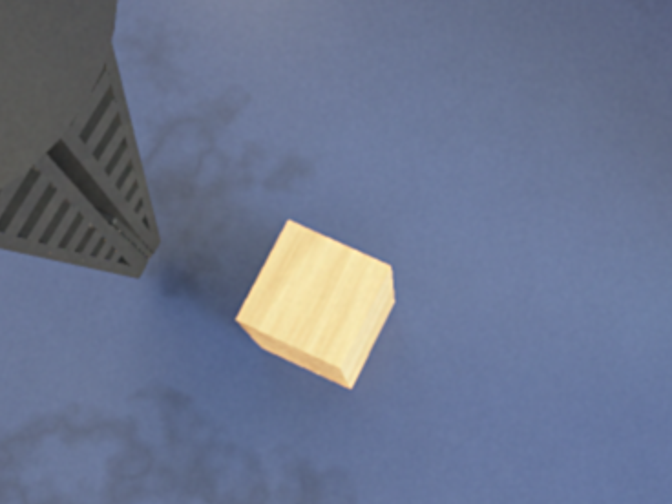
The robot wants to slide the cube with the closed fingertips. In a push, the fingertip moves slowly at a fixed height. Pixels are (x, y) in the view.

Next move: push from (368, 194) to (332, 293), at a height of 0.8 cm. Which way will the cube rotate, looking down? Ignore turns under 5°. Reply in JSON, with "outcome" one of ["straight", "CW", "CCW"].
{"outcome": "straight"}
